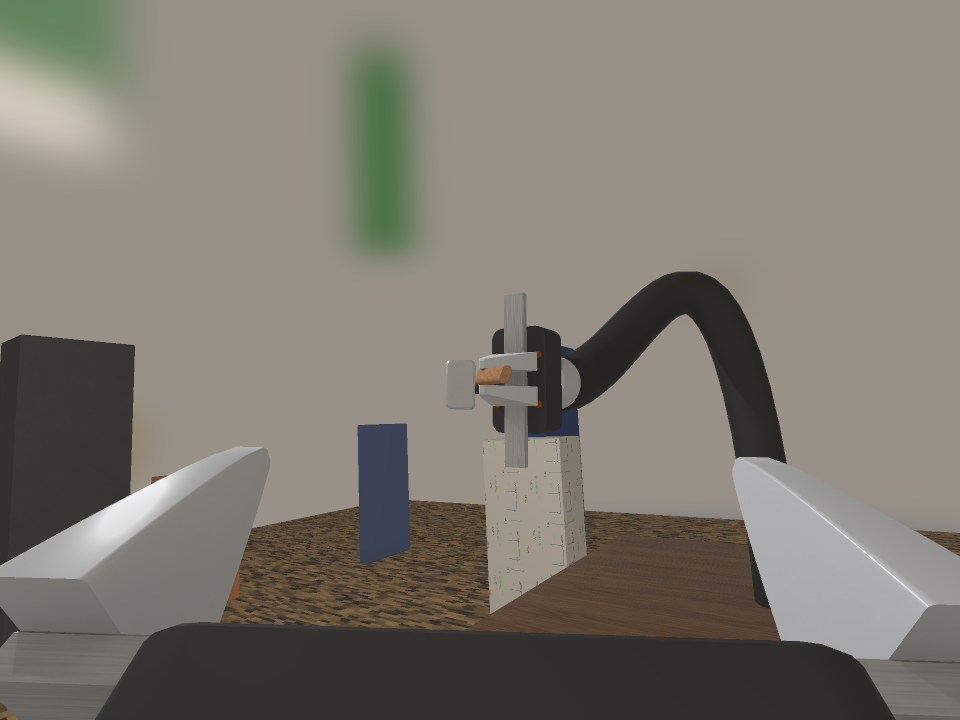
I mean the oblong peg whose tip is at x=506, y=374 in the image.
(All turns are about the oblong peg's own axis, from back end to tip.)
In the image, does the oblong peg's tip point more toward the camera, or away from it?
Toward
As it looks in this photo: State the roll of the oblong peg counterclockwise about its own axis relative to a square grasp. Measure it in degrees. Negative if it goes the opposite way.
-25
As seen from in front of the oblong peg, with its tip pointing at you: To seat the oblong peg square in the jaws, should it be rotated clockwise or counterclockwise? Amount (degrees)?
Counterclockwise, 25°
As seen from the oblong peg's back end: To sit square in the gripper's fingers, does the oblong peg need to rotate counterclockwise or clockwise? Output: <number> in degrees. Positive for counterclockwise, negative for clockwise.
-25
